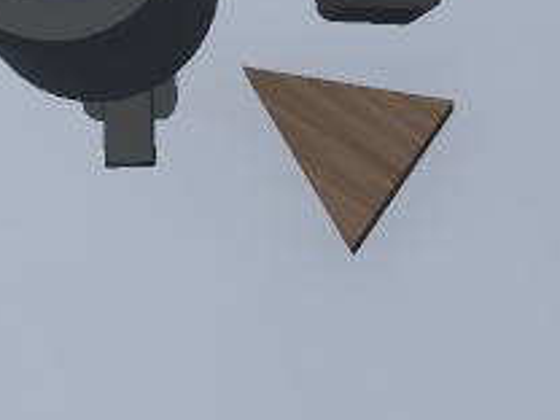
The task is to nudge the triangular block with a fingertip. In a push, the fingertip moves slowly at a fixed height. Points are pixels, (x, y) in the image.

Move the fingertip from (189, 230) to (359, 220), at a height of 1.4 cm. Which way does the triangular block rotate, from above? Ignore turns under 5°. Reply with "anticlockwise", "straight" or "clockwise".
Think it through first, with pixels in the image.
In the image, it goes mostly right.
The center of mass is at (349, 143).
The push's line passes below the center of mass.
Pushing right, below the center of mass, turns it counterclockwise.
Answer: anticlockwise
